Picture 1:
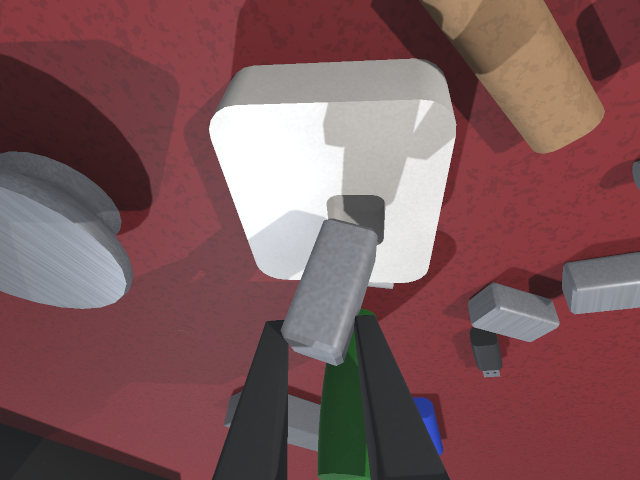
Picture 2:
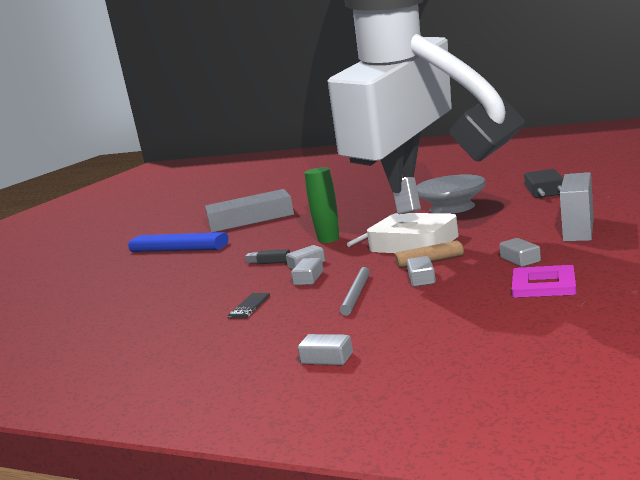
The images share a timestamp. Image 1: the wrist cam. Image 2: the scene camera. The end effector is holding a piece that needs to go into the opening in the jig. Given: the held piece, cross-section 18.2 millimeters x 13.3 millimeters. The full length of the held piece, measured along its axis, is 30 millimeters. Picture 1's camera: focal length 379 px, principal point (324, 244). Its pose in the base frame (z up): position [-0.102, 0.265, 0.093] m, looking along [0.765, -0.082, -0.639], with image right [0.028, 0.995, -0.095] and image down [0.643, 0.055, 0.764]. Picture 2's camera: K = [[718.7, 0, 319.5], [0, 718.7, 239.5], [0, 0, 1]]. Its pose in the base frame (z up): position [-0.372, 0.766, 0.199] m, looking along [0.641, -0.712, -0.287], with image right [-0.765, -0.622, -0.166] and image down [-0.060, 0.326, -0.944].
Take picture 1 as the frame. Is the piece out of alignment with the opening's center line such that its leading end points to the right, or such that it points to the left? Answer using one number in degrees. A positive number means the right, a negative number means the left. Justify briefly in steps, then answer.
Leading end at (352, 238)
20 mm back along its center line: (326, 312)
If it were straight, that would be at (347, 307)
The difference has a component of 21.8 px to the left
At about 4.47 px/mm, that's 21.8 / 4.47 = 4.9 mm
Its tail end leans asin(4.9 / 20) = 14° that way, so its leading end points to the right
So: 14

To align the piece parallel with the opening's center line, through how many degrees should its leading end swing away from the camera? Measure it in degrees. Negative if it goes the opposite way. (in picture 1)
15

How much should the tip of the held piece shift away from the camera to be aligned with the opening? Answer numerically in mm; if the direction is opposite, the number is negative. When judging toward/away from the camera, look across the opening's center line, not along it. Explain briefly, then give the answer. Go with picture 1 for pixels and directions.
Picture 1: leading end at (352, 238), opening at (356, 222)
Picture 2: leading end at (409, 212), opening at (404, 224)
Let g be the gap along the axis, d the offset away from picture 1's camera, and s the offset to the right in picture 1
s ≈ -0.9 mm
In picture 1 it looks 4.1 mm out along the axis: 0.73 g + 0.69 d = 4.1
In picture 2 it looks 5.5 mm across the axis (right is positive): -0.82 d - 0.58 s = 5.5
Solving: g = 11.4 mm, d = -6.1 mm
So: 6.1

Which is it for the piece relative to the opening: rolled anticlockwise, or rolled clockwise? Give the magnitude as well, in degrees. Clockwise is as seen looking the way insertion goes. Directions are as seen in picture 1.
3° clockwise
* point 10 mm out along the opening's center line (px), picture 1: (354, 249)
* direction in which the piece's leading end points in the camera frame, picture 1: [0.33, -0.86, 0.39]
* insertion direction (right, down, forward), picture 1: [0.09, -0.76, 0.64]
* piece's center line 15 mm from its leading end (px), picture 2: (406, 195)
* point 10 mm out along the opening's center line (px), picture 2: (403, 213)
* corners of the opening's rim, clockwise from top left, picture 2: (390, 227), (398, 221), (419, 222), (410, 227)
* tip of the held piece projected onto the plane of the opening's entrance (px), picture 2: (411, 224)
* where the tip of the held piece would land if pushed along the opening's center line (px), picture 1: (354, 206)

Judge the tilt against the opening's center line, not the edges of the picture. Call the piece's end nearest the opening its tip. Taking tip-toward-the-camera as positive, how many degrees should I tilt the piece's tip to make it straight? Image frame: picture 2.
-20 degrees

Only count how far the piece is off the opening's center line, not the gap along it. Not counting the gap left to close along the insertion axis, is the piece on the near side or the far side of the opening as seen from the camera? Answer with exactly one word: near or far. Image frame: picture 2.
near

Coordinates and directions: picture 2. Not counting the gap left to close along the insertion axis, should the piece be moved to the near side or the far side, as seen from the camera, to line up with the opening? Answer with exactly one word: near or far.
far
